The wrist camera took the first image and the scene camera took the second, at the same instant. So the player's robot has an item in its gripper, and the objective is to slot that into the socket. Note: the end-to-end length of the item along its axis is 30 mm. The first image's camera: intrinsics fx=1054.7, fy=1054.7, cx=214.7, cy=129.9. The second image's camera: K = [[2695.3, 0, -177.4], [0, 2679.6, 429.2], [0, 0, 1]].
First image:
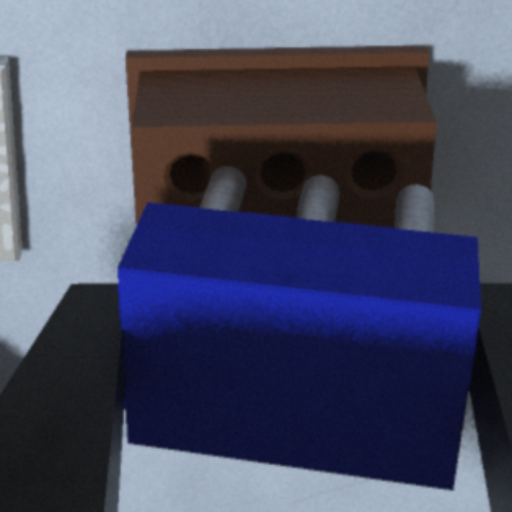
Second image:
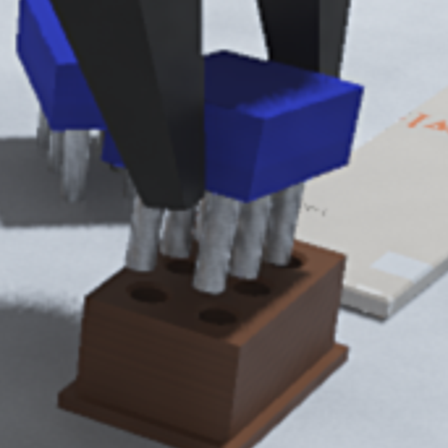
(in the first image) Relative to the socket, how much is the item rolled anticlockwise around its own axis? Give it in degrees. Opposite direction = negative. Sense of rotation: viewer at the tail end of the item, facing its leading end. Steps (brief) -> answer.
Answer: Across its leading end, its midline runs from (216, 219) to (424, 241)
Matched to the socket, that would run from (216, 220) to (424, 239)
So it's rolled about 1° clockwise
=> -1
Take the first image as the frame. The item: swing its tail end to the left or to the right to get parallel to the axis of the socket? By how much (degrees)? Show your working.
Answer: Leading end at (318, 230)
20 mm back along its center line: (300, 326)
If it were straight, that would be at (333, 327)
The difference has a component of 33.3 px to the left
At about 8.77 px/mm, that's 33.3 / 8.77 = 3.8 mm
Its tail end leans asin(3.8 / 20) = 11° that way, so its leading end points to the right
=> 11° right
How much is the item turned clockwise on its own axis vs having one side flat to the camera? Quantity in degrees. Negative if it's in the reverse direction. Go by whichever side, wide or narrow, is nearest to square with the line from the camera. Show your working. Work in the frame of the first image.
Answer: Across its leading end, its midline runs from (216, 219) to (424, 241)
Square to the camera, that would run from (217, 209) to (422, 250)
So it's rolled about 6° anticlockwise
=> -6
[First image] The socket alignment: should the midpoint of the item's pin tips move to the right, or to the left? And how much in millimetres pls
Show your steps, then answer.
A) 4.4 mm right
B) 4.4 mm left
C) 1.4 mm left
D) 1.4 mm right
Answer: Leading end at (318, 230), socket at (282, 214)
Gap along the axis ≈ 4.0 mm
Pushed straight in, it lands at (316, 213)
Its miss has a component of 33.2 px to the right
Scale that way ≈ 7.47 px/mm
Offset = 33.2 / 7.47 = 4.4 mm
=> B
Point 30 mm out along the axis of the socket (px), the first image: (298, 362)
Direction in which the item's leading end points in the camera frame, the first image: [0.19, -0.47, 0.86]
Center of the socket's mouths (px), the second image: (218, 274)
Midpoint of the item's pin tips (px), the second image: (208, 262)
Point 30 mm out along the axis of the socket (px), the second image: (238, 102)
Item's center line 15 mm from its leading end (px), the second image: (225, 171)
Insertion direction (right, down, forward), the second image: [-0.03, 0.86, 0.51]
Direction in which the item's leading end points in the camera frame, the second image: [-0.13, 0.93, 0.36]
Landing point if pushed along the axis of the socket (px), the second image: (205, 285)
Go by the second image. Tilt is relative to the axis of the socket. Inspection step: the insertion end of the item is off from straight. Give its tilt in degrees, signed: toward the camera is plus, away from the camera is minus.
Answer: 10°
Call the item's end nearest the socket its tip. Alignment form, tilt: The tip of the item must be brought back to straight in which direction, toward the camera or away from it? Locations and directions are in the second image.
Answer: The tip must be brought back 10° away from the camera.
